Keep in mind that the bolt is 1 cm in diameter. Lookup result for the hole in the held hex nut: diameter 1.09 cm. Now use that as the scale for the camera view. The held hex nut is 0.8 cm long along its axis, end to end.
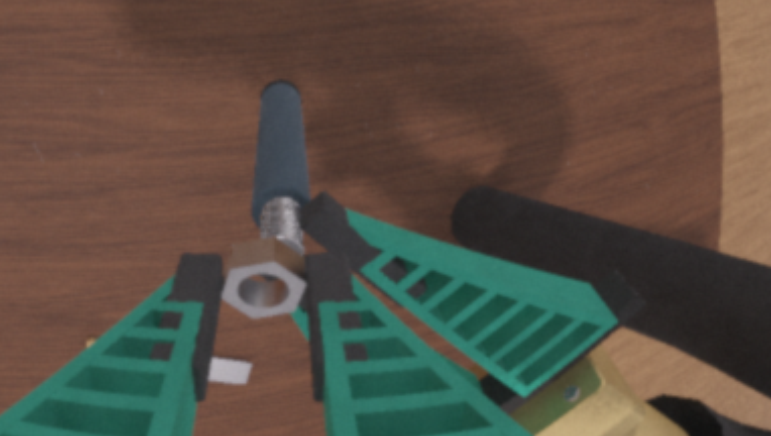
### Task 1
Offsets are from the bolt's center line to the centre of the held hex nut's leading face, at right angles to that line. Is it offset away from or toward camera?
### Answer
Away
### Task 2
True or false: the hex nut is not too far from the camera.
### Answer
False
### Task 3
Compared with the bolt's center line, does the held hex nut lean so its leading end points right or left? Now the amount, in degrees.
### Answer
0°
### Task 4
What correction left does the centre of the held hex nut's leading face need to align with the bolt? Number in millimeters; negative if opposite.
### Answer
-3.8
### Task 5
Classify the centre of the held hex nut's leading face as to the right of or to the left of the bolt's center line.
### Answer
left
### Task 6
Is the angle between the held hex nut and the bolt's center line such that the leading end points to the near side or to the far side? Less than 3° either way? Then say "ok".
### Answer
near side
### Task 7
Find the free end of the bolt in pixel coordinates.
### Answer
(281, 254)
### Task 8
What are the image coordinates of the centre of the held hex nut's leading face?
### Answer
(264, 265)
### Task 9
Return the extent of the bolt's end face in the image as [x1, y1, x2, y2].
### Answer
[260, 237, 303, 271]
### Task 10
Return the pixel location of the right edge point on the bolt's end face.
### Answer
(303, 254)
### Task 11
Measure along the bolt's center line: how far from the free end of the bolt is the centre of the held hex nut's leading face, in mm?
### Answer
2.4 mm
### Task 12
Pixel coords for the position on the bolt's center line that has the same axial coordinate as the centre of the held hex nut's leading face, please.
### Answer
(281, 260)
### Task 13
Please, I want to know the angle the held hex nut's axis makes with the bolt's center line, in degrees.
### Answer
8°
